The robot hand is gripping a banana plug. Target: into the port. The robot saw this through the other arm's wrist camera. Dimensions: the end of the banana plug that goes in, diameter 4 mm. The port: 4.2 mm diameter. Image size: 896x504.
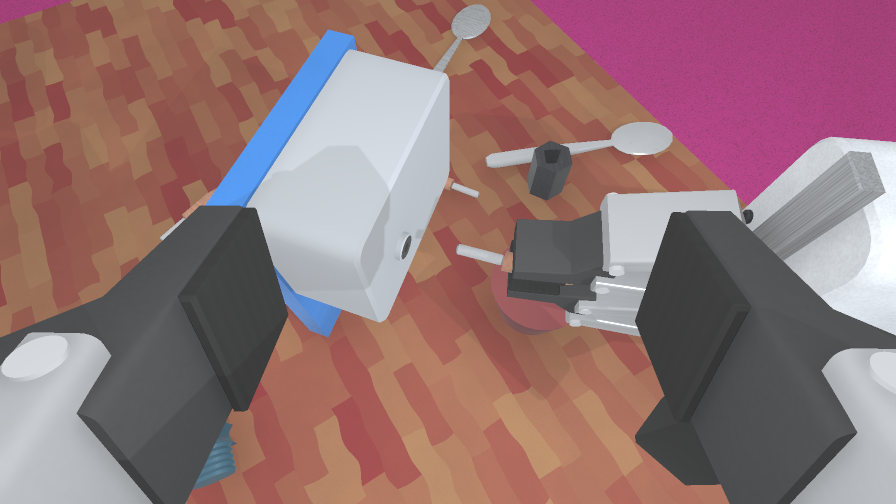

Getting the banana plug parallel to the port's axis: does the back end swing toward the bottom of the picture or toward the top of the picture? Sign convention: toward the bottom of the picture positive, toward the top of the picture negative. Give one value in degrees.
3

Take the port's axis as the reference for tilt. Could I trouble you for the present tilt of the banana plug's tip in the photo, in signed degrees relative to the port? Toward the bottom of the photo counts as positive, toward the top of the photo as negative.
+3°

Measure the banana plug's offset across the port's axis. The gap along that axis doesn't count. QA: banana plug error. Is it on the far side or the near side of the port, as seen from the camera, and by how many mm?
Near side, 3.0 mm

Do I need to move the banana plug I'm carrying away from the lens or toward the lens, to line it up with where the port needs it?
I need to move it away from the lens.

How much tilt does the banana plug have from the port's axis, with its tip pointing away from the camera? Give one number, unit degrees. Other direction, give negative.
-2

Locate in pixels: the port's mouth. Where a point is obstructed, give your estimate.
[406, 247]

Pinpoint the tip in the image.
[456, 248]

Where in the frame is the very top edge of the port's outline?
[408, 242]

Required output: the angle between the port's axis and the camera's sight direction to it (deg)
76 deg

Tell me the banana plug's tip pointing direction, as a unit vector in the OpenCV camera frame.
[-0.96, -0.25, 0.13]

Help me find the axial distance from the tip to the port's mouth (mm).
19.4 mm

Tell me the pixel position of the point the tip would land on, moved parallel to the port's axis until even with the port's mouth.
[409, 233]

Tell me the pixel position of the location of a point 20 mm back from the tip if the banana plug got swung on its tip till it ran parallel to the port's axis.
[508, 264]
